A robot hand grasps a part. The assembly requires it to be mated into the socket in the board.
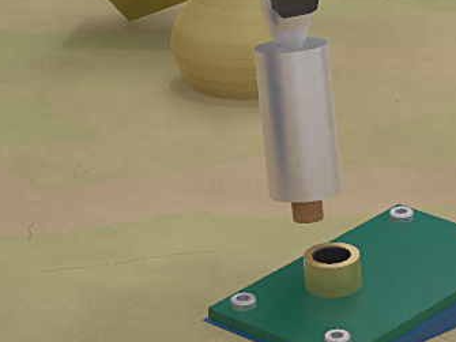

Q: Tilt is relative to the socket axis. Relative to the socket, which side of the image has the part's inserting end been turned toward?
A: Right
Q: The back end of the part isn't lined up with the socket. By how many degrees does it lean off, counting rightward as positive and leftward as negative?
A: -2°
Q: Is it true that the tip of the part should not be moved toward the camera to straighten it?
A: Yes
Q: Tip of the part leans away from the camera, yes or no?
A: No
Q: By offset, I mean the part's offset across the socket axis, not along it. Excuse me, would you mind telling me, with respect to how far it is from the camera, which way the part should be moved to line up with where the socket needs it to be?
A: Nearer the camera
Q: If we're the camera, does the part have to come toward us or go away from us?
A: toward us
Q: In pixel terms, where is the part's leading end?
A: (308, 219)
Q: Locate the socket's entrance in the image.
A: (331, 254)
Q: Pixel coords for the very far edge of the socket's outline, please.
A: (330, 246)
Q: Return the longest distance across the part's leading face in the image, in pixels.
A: 31
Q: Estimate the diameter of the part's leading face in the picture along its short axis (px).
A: 8
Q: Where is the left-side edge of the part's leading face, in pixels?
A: (292, 220)
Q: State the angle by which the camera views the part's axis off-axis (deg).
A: 75
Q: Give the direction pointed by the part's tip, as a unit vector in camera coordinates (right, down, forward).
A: [0.11, 0.99, 0.11]
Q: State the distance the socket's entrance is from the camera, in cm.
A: 55.4 cm
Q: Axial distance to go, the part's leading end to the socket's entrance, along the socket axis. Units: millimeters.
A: 2.6 mm
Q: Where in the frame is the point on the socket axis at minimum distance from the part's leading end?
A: (330, 244)
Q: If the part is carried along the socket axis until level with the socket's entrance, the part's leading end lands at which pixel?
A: (309, 230)
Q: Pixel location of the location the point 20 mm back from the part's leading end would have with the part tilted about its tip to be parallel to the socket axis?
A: (303, 137)
